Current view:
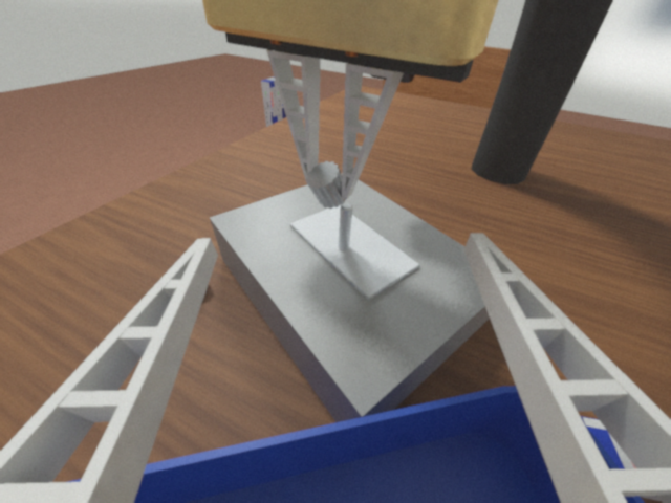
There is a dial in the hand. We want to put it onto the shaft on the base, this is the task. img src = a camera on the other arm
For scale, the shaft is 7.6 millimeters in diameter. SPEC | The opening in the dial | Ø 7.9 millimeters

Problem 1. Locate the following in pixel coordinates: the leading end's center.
[334, 195]

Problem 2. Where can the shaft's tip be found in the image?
[346, 205]

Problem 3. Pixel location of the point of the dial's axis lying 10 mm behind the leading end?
[327, 184]

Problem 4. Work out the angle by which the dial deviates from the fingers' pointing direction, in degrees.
28

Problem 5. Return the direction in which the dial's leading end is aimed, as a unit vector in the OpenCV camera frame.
[0.34, 0.49, 0.80]

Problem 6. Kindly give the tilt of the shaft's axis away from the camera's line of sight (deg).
57

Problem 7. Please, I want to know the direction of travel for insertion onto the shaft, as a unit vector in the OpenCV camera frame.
[-0.05, 0.74, 0.67]

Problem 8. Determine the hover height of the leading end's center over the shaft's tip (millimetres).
4.5

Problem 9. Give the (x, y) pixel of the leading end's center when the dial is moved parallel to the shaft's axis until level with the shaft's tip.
[334, 202]

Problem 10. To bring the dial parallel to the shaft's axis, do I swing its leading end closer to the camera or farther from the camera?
Closer

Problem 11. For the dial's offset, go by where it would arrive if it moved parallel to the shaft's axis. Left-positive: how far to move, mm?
-7.4 mm

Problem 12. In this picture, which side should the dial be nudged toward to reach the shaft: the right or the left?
It should be nudged toward the right.

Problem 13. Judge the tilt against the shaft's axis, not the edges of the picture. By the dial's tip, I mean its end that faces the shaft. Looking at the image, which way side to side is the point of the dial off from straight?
Right

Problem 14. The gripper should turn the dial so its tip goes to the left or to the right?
So the tip goes to the left.

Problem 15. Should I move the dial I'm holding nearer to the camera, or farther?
I should move it nearer.

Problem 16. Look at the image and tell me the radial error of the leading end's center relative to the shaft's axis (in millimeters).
7.7
